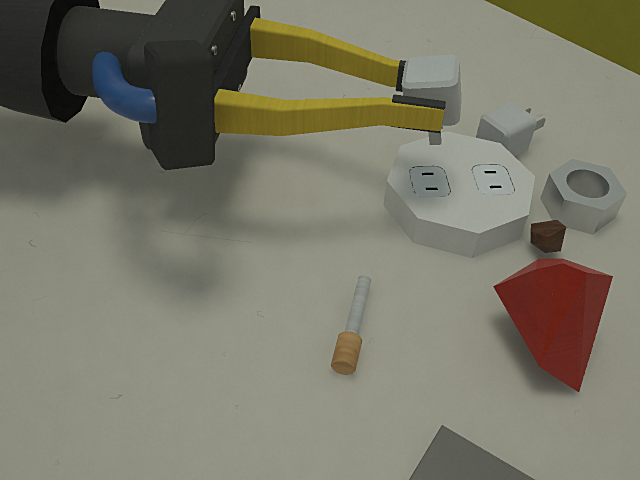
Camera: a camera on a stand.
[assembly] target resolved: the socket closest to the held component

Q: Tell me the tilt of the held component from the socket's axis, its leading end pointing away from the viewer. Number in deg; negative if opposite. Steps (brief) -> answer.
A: Leading end at (436, 136)
30 mm back along its center line: (432, 91)
If it were straight, that would be at (445, 89)
The difference has a component of 2.7 px toward the viewer
At about 1.13 px/mm, that's 2.7 / 1.13 = 2.4 mm
Its tail end leans asin(2.4 / 30) = 5° that way, so its leading end points away from the viewer
Answer: 5
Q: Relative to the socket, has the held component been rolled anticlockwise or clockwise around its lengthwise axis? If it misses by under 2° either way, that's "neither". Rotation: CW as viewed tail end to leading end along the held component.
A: Clockwise
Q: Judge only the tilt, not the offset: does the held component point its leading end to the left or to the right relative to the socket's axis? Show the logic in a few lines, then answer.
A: Leading end at (436, 136)
30 mm back along its center line: (432, 91)
If it were straight, that would be at (445, 89)
The difference has a component of 12.5 px to the left
At about 1.98 px/mm, that's 12.5 / 1.98 = 6.3 mm
Its tail end leans asin(6.3 / 30) = 12° that way, so its leading end points to the right
Answer: Right
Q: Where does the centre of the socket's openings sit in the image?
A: (429, 181)
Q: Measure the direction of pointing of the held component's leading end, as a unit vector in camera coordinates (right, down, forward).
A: [0.20, 0.64, 0.74]
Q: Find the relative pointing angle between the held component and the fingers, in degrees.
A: 78
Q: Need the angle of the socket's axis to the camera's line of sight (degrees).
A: 49
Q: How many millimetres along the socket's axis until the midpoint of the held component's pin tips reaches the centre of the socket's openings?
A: 32.8 mm
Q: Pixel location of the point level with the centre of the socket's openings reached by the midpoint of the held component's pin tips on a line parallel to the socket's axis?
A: (427, 181)
